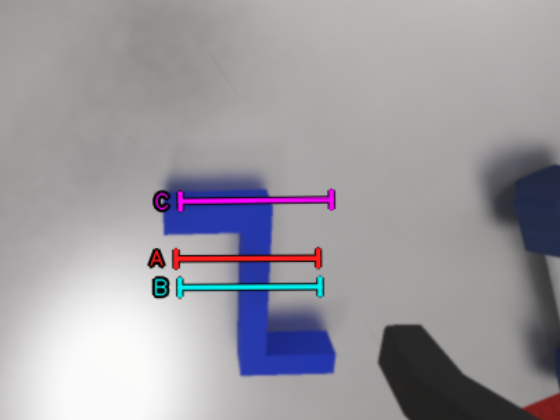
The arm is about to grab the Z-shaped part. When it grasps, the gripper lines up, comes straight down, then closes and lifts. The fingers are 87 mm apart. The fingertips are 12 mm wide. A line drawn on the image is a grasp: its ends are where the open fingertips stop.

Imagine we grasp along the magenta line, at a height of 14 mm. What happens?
A finger hits the Z-shaped part on the way in.
